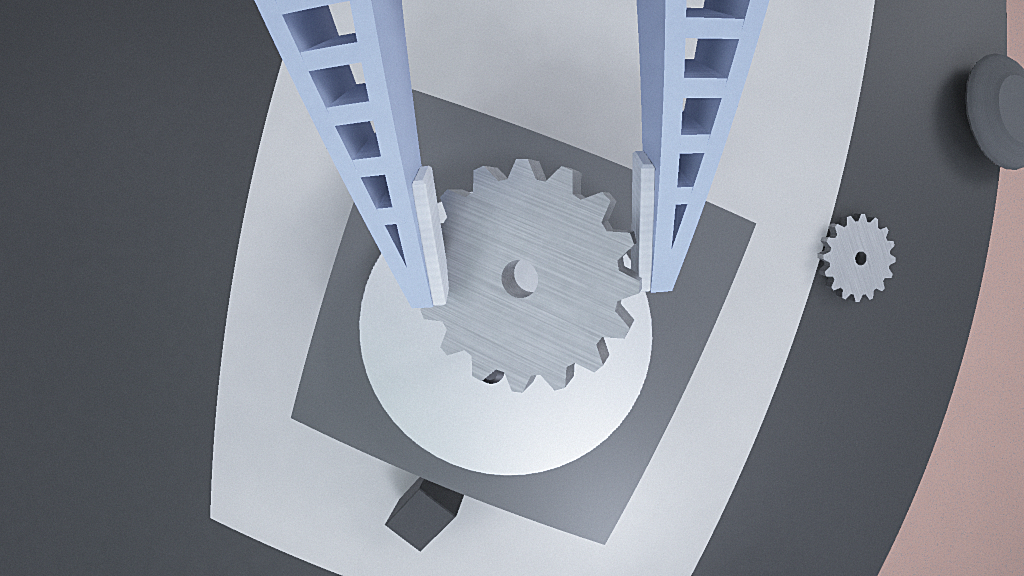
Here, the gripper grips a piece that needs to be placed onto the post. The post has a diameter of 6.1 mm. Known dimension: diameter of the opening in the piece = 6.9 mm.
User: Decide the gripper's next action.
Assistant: Swing the piece's back end 13.5° to the right, pivoting on its leading end. Shift the piece 9.3 mm to the left and 22.3 mm toward the bottom of the picture. Then push it straight on.
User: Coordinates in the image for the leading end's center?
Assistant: x=531, y=274
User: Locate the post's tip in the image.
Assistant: x=489, y=372
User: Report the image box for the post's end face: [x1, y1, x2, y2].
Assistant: [482, 365, 497, 379]
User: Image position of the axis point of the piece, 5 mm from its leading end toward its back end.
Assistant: x=523, y=277
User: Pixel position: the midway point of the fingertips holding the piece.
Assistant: x=541, y=288
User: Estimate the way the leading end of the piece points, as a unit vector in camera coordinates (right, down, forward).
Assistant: [0.33, -0.15, 0.93]
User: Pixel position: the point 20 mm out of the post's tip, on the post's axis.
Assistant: x=474, y=404
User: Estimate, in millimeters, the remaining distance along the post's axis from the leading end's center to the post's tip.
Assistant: 8.7 mm
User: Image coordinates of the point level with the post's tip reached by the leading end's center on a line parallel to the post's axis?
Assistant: x=534, y=268
